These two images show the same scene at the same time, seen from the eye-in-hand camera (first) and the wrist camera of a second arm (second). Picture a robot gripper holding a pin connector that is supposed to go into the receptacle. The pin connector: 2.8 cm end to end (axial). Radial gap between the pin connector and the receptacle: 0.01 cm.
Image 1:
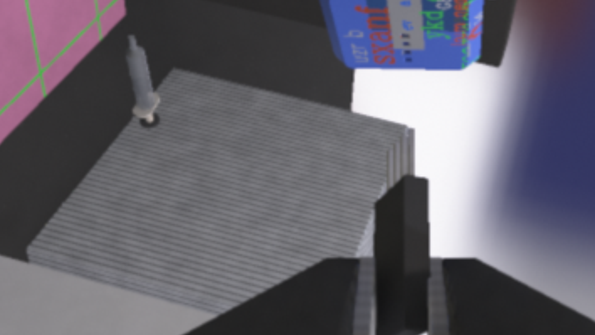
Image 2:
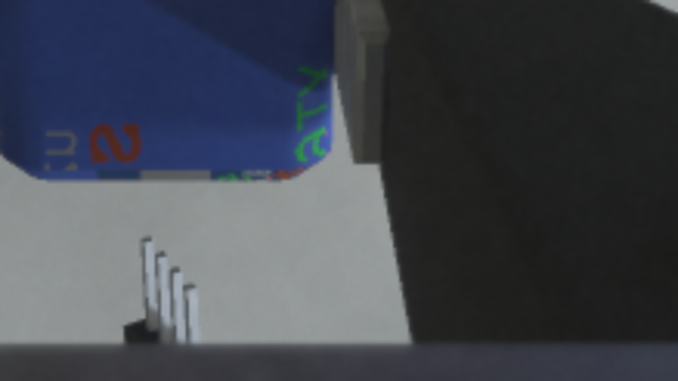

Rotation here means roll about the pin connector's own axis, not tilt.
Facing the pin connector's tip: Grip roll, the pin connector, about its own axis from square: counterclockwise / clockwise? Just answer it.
counterclockwise
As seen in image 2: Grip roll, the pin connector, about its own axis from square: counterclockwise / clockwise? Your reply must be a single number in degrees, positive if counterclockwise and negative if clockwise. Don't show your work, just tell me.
22.3
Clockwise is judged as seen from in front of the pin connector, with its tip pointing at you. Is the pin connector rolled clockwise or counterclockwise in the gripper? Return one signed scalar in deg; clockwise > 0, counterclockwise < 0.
-22.3
